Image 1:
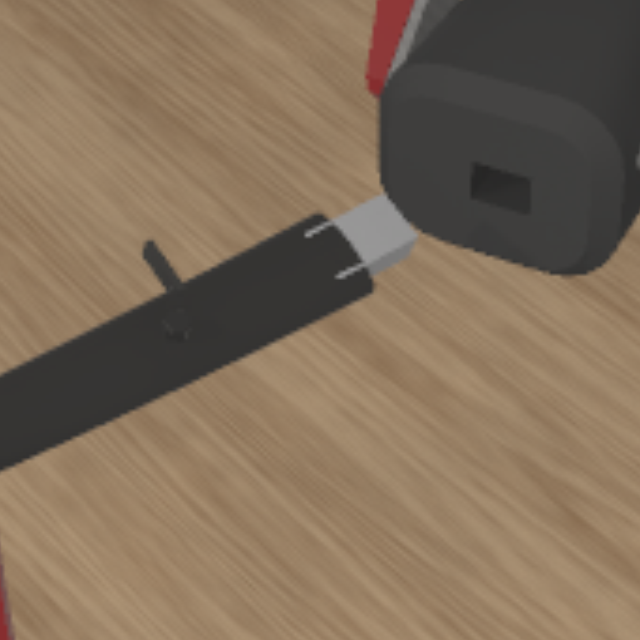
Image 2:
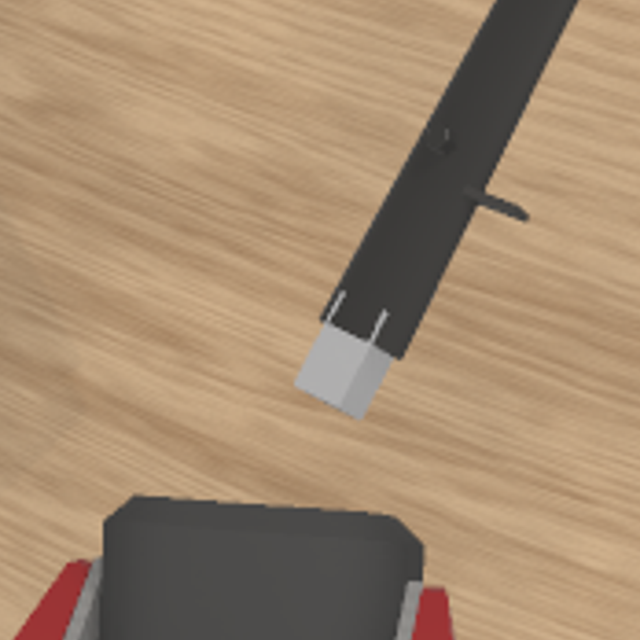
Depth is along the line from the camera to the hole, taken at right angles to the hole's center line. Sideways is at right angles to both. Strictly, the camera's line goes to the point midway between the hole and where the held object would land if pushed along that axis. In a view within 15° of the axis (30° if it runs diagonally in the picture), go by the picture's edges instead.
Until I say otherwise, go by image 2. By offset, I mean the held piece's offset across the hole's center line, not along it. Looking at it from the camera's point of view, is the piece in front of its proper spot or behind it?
front

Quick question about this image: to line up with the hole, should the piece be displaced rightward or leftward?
It should be displaced leftward.

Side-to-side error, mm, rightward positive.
6 mm

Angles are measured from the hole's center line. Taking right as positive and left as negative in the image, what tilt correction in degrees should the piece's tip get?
24.0°

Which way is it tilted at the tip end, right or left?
left
